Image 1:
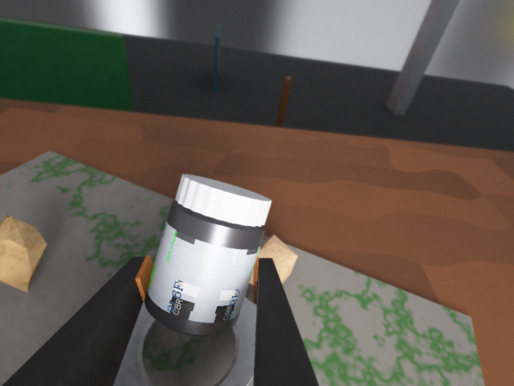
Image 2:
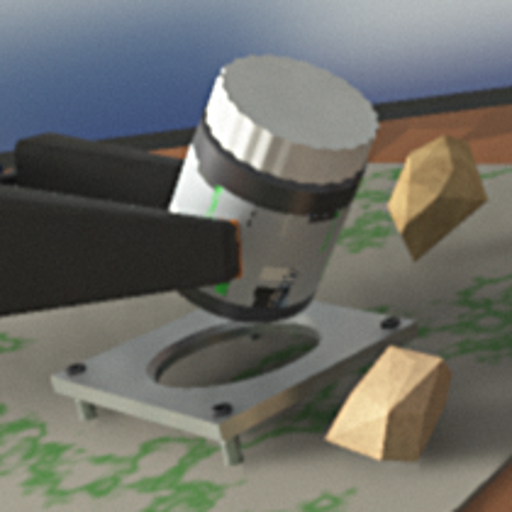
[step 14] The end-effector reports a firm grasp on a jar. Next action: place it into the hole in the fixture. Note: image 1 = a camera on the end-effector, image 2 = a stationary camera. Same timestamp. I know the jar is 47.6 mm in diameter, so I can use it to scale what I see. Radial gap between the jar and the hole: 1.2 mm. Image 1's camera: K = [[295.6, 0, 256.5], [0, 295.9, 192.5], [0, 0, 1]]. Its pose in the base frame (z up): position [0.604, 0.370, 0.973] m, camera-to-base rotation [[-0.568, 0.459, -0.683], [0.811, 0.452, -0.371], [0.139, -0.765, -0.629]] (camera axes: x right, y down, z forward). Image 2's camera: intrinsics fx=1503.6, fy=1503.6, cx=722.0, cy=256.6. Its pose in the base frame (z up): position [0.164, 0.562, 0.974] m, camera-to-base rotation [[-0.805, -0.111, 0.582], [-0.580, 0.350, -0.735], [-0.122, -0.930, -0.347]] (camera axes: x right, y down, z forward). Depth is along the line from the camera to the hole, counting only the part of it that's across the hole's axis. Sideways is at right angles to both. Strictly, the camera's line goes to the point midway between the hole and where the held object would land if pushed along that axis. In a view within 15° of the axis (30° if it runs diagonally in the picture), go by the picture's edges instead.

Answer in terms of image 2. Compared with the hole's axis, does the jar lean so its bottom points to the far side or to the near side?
far side
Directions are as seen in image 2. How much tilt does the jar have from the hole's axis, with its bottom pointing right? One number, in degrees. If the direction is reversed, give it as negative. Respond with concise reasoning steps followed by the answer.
Bottom at (235,274)
50 mm back along its center line: (285,143)
If it were straight, that would be at (195,115)
The difference has a component of 78.5 px right
At about 3.61 px/mm, that's 78.5 / 3.61 = 21.7 mm
Its upper end leans asin(21.7 / 50) = 26° that way, so its bottom points left
=> -26
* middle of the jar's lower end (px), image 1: (191,309)
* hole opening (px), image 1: (190,341)
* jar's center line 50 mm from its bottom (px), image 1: (219,216)
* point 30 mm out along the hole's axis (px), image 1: (190,313)
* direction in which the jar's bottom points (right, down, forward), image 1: [-0.29, 0.95, 0.08]
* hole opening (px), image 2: (237,349)
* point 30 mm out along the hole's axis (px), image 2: (213,259)
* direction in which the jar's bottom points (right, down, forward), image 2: [-0.44, 0.76, 0.48]
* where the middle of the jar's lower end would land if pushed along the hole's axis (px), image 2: (254,347)
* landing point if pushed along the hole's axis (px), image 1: (191,331)
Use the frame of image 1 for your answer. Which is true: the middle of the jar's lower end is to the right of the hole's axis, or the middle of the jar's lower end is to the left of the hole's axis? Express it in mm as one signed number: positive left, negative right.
-0.8
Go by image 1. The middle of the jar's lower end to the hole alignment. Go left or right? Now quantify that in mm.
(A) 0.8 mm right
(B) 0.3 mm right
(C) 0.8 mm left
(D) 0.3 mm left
C
